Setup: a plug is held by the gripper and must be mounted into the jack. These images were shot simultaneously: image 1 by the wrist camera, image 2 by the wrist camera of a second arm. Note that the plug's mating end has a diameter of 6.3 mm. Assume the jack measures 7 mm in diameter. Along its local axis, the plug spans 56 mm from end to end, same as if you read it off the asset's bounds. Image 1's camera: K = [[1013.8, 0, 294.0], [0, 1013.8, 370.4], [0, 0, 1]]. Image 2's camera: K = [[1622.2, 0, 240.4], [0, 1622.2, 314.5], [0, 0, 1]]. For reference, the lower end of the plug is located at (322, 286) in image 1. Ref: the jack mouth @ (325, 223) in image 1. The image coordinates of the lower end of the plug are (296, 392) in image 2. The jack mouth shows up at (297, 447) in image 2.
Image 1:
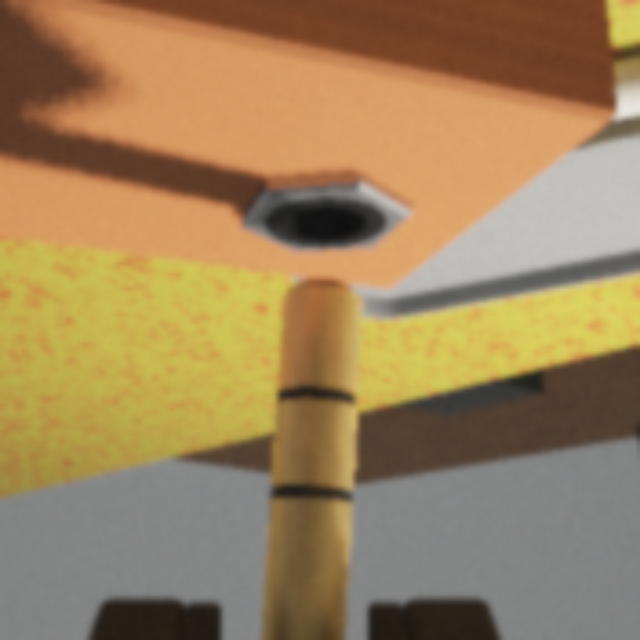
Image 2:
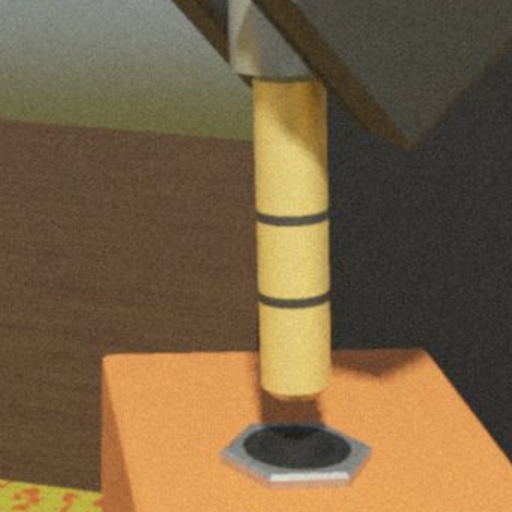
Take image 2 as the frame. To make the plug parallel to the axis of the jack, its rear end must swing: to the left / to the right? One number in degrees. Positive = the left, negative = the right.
-4

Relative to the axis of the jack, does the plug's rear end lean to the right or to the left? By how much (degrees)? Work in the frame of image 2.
4 degrees left

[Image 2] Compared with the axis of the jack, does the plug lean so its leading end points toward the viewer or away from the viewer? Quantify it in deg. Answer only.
2 degrees toward

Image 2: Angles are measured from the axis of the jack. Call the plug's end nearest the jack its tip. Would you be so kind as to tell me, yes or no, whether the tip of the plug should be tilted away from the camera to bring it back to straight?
Yes

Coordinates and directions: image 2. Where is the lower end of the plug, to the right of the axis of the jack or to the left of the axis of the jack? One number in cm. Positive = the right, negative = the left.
-0.03

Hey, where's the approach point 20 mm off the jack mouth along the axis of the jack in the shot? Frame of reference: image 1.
(327, 463)

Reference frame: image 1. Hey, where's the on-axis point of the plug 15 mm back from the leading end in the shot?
(312, 470)

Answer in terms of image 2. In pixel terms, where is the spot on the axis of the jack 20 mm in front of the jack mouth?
(307, 240)

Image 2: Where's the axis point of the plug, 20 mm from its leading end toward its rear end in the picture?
(291, 179)

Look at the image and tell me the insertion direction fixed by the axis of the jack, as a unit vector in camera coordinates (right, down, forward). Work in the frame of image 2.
[-0.04, 0.95, 0.32]

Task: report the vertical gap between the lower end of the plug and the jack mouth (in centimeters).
0.54

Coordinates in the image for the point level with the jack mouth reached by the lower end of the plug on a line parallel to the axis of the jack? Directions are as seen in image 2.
(293, 446)

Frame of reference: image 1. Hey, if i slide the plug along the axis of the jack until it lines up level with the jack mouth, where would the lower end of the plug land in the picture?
(322, 225)

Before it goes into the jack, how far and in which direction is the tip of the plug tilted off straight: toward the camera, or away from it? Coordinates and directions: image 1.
2° toward the camera
